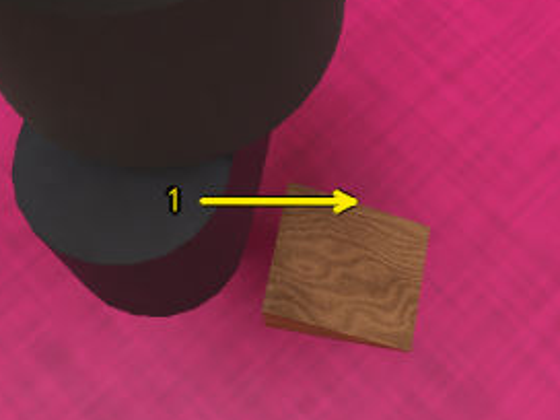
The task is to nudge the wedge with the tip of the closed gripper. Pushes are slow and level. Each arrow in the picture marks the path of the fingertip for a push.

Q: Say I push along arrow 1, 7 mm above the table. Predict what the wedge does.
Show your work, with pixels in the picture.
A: The push goes from (202, 201) to (352, 201).
In the picture, it goes mostly right.
The center of mass is at (330, 267).
The push's line passes above the center of mass.
Pushing right, above the center of mass, turns it clockwise.
Answer: It slides, and turns clockwise by about 40° (seen from above).
